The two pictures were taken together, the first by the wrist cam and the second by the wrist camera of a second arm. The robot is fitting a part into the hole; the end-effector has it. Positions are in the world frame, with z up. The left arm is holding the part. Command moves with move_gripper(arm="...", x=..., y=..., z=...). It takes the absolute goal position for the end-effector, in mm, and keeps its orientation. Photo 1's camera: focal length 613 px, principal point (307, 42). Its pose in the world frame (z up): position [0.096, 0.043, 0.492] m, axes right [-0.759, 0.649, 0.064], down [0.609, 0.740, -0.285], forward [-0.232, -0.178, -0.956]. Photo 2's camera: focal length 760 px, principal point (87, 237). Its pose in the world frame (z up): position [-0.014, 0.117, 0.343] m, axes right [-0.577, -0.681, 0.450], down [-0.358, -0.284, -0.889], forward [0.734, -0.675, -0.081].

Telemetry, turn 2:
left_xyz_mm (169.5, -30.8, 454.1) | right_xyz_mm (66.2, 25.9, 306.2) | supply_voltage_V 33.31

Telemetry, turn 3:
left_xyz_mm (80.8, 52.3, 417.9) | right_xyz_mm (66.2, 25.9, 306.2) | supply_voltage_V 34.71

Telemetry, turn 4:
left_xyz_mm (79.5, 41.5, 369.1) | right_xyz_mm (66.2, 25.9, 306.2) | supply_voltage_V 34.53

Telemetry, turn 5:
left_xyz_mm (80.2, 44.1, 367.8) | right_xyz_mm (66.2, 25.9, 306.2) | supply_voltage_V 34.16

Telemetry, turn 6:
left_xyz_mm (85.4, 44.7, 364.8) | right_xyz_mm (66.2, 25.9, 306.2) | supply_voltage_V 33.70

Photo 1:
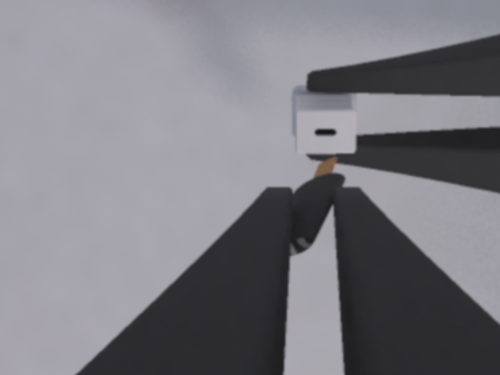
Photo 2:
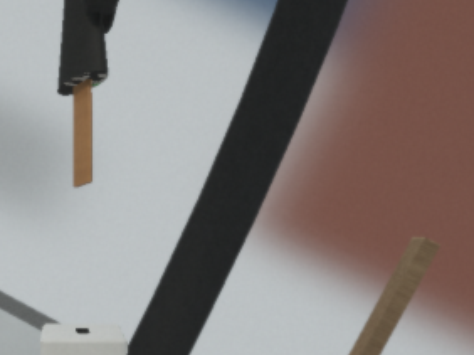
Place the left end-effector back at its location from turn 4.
move_gripper(arm="left", x=79.5, y=41.5, z=369.1)
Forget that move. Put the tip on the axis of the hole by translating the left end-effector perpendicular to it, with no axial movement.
move_gripper(arm="left", x=85.4, y=44.6, z=364.8)
